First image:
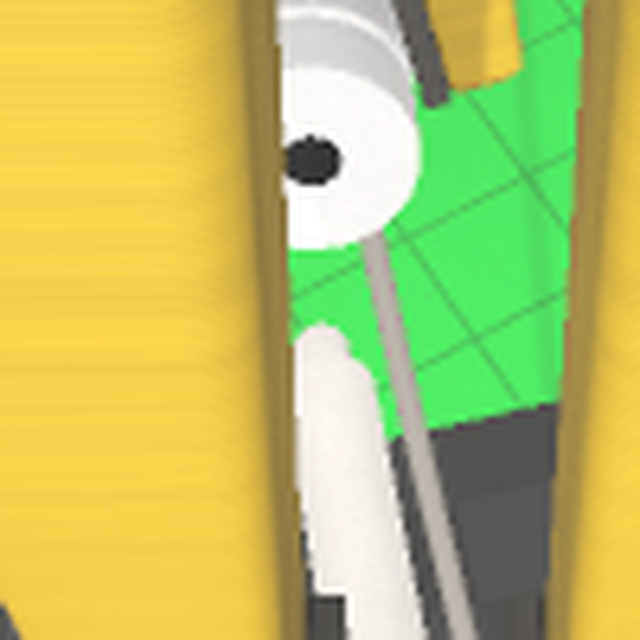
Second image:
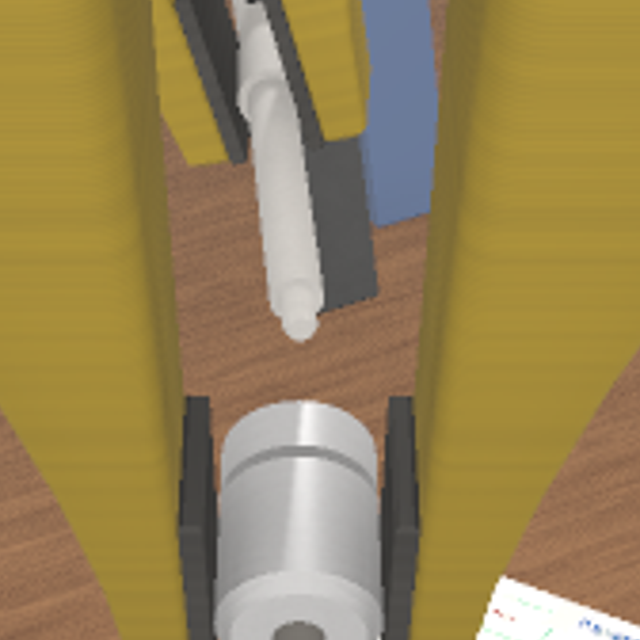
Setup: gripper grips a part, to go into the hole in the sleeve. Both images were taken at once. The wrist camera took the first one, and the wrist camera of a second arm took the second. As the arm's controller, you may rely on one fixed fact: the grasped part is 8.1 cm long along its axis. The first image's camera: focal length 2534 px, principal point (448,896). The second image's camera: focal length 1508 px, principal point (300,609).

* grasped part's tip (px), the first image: (319,342)
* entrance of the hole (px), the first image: (311,161)
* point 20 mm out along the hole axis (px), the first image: (321,338)
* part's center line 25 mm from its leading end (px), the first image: (366,592)
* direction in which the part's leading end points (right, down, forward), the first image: [-0.15, -0.78, 0.61]
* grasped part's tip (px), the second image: (300,329)
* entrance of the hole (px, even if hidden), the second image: (298,457)
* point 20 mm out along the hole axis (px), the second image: (299,330)
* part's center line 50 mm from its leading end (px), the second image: (268,83)
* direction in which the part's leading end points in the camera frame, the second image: [0.09, 0.78, -0.62]
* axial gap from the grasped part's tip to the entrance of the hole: 20 mm
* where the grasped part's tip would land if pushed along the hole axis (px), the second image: (300,457)
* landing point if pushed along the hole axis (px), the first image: (309,163)
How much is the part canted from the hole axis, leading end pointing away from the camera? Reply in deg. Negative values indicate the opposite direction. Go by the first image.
1.1
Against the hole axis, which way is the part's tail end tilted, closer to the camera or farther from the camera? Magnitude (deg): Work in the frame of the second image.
farther, 0.2°
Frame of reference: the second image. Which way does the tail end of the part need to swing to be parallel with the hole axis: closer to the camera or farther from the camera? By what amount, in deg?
closer, 0.2°
